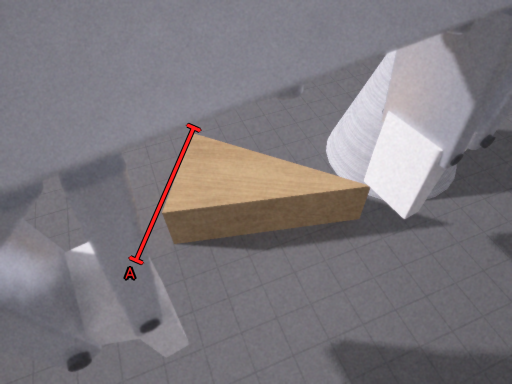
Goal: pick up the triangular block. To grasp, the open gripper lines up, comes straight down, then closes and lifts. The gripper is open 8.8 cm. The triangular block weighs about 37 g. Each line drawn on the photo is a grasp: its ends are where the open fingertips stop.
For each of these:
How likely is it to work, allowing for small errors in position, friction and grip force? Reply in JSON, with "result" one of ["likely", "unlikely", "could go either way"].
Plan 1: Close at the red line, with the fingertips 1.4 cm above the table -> {"result": "likely"}
